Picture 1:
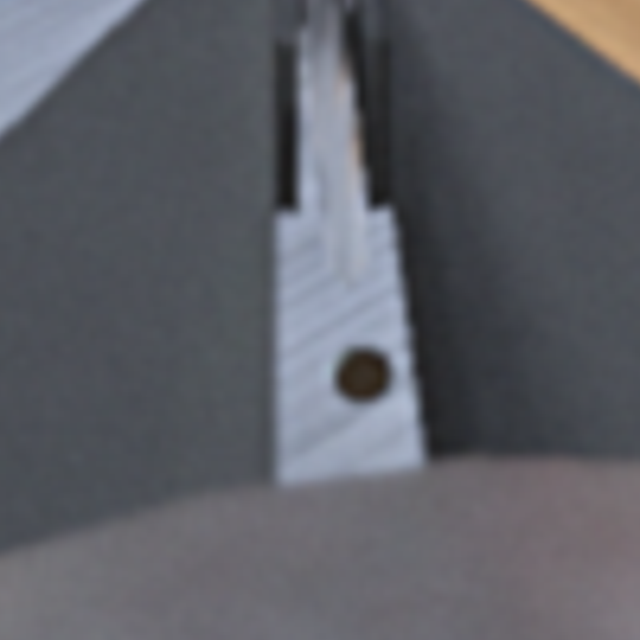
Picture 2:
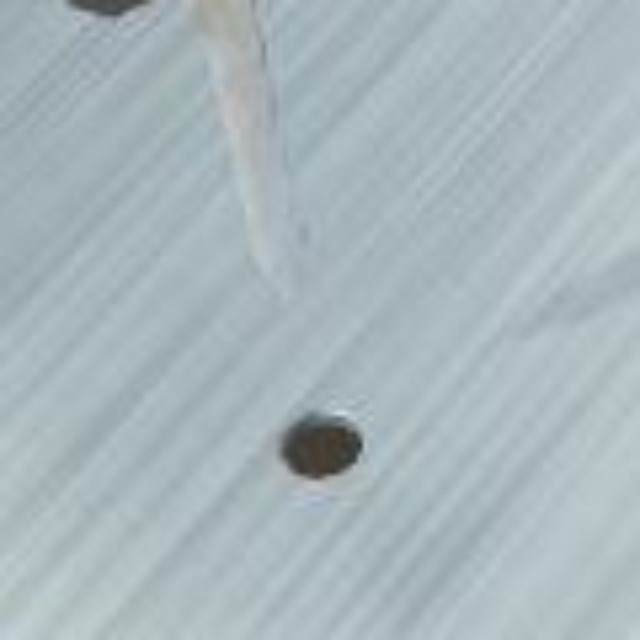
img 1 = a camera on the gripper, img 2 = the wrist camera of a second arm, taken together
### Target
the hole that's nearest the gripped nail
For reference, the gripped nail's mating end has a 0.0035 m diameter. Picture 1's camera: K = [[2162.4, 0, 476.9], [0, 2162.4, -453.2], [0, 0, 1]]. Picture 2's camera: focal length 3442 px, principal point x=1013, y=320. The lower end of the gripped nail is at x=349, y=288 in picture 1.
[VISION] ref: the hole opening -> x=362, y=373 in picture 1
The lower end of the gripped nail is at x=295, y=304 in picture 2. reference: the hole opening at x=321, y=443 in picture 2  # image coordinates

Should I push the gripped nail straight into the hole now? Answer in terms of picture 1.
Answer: Yes. It's lined up and straight, so push it straight in.
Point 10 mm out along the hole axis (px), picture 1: x=357, y=319
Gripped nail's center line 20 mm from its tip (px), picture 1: x=338, y=164
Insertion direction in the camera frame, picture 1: [0.01, 0.74, 0.67]
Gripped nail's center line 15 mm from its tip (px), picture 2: x=263, y=164
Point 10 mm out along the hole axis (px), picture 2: x=302, y=360
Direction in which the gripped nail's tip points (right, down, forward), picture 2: [-0.03, 0.60, 0.80]
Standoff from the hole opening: 15.9 mm
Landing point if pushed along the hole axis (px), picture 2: x=325, y=439
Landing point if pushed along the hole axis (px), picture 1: x=358, y=375

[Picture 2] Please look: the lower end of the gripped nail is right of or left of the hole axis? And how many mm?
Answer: 0.3 mm right

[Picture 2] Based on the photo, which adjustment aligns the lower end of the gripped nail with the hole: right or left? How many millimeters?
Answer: 0.3 mm left

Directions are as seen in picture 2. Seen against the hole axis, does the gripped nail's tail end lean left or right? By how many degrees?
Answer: 0°
